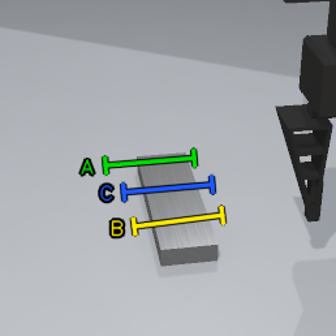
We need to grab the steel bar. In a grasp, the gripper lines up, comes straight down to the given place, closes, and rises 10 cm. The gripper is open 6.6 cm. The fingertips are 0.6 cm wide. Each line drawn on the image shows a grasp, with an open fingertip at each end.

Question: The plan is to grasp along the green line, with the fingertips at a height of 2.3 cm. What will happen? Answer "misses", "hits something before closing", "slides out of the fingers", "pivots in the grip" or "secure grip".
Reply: misses
